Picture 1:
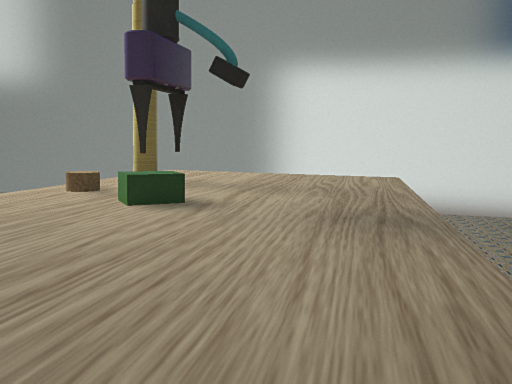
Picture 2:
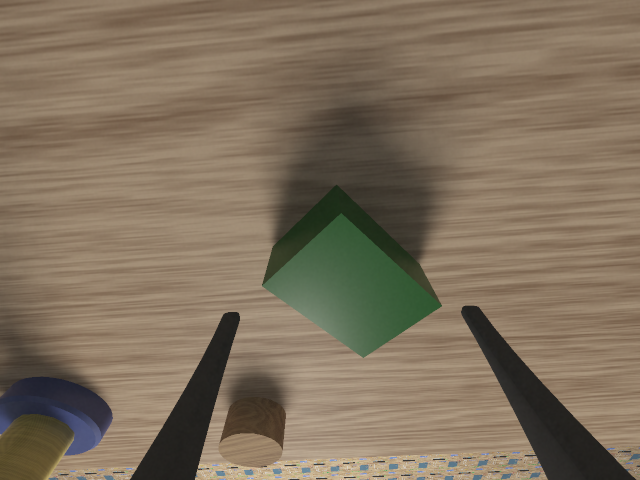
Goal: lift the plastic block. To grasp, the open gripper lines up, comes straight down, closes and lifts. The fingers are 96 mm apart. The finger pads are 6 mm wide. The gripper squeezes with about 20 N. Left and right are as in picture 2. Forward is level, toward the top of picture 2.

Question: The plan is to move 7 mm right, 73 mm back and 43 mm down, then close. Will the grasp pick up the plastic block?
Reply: No

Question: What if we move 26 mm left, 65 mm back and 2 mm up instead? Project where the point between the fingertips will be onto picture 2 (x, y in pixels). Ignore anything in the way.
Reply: (296, 408)

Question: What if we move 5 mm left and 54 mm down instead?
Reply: (333, 249)

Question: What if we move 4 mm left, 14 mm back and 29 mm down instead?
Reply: (337, 294)

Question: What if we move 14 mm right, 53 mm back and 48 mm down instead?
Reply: (360, 323)

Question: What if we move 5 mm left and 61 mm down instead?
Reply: (332, 243)

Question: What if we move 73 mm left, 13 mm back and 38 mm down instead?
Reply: (215, 284)
